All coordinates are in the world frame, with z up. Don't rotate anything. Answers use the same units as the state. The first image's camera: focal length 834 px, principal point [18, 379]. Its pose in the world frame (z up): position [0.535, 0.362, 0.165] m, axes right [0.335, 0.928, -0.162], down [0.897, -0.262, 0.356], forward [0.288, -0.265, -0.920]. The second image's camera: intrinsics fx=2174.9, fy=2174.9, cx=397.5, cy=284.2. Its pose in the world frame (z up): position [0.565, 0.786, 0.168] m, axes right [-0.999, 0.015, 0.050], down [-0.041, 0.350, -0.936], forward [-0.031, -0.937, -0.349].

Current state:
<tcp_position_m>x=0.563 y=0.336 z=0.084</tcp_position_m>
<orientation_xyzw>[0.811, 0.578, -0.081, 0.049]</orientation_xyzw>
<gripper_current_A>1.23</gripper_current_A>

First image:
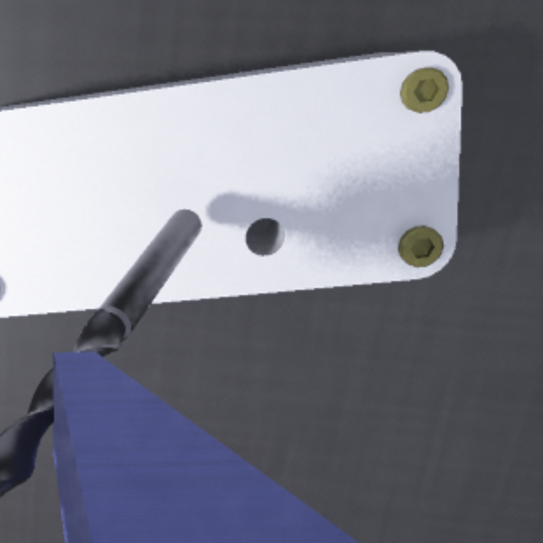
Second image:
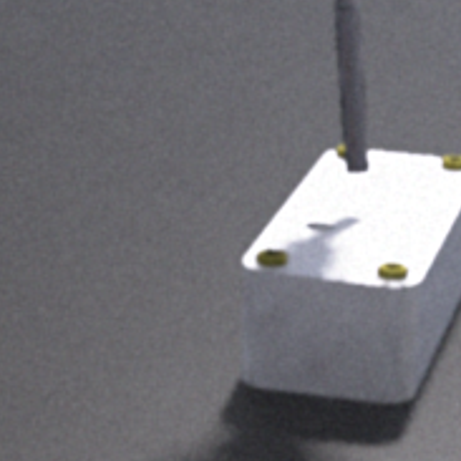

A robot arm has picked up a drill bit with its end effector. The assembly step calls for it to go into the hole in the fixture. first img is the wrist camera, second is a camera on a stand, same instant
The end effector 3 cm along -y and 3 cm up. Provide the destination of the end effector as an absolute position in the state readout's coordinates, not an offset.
x=0.563 y=0.306 z=0.114
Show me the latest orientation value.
[0.811, 0.578, -0.081, 0.049]
